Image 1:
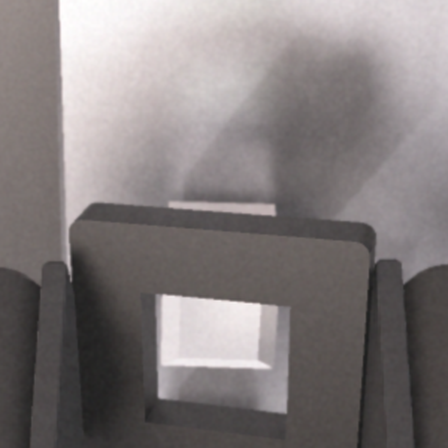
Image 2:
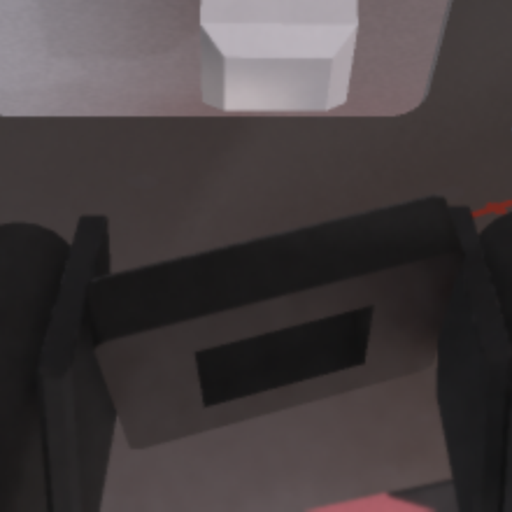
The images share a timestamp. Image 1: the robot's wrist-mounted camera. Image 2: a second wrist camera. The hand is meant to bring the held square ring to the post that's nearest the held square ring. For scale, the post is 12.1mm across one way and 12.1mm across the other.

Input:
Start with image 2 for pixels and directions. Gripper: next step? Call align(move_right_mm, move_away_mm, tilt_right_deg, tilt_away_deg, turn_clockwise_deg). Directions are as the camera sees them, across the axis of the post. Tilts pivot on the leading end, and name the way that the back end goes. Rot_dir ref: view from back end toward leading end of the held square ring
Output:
align(0.6, -5.8, -13, 0, 2)
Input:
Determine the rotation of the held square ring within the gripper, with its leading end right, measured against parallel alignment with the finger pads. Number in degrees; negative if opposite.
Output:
-13
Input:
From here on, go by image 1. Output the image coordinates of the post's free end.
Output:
(219, 324)
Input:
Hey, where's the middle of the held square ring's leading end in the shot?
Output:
(226, 344)
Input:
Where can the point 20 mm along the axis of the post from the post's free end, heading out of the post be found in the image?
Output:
(219, 423)
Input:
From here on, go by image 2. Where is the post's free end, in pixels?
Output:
(277, 85)
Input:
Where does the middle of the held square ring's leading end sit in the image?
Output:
(271, 301)
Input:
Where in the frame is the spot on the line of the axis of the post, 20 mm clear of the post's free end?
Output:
(279, 330)
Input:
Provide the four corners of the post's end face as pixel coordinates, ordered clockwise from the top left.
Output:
(224, 57), (332, 58), (325, 110), (224, 110)
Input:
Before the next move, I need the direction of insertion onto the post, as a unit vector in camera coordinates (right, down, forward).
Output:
[-0.06, -0.81, 0.58]
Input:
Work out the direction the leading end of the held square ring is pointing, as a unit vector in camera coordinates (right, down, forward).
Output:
[-0.29, -0.79, 0.54]
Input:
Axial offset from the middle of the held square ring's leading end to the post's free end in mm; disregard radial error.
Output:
16 mm
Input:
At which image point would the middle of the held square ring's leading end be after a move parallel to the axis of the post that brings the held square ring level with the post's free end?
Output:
(270, 120)
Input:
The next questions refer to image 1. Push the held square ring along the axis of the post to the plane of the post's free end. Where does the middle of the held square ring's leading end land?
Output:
(225, 272)
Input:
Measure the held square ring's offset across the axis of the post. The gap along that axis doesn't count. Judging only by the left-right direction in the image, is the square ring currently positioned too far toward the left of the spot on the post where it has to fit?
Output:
No
